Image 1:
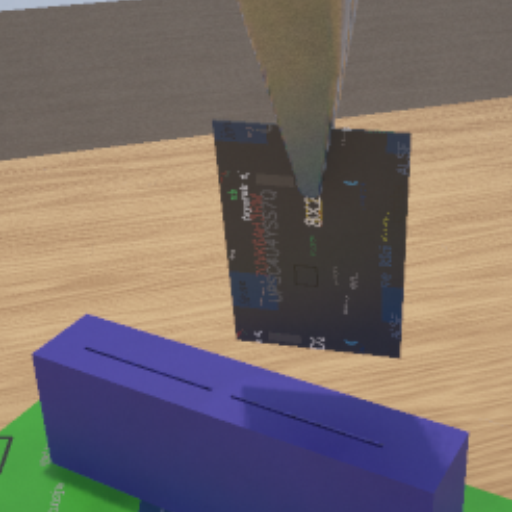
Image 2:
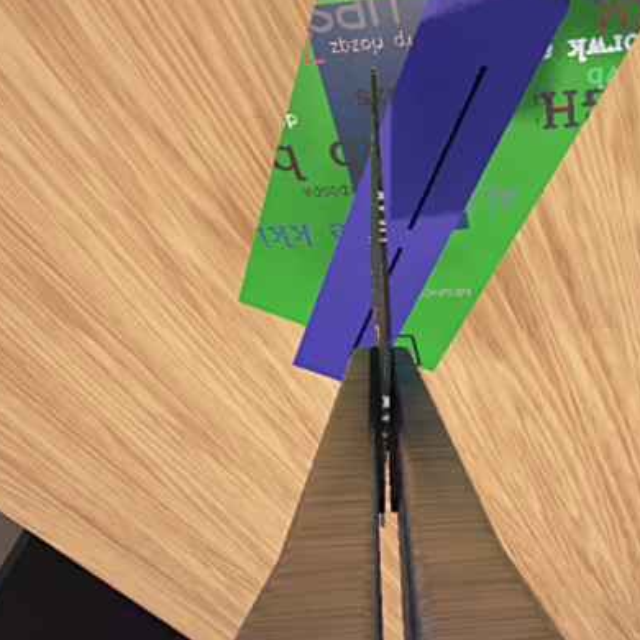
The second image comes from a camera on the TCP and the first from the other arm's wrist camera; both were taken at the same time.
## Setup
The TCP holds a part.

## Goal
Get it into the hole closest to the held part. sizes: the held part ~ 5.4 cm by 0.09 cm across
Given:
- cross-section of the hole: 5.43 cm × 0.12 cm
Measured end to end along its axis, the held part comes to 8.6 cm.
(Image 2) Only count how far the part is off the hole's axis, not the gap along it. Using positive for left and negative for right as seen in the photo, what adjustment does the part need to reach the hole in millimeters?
-16 mm
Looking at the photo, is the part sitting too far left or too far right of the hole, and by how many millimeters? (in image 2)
Too far left, 16 mm
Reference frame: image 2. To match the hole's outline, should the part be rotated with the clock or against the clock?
with
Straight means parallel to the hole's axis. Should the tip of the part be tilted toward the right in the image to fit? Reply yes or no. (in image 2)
yes
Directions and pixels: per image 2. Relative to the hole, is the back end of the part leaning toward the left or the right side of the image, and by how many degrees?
Toward the right side, 12 degrees
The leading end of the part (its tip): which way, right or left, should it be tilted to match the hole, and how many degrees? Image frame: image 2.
Right, 12°
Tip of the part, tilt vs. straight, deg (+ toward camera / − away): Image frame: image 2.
-4°
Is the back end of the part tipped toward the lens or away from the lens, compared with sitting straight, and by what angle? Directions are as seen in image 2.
Toward the lens, 4°
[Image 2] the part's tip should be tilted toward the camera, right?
yes
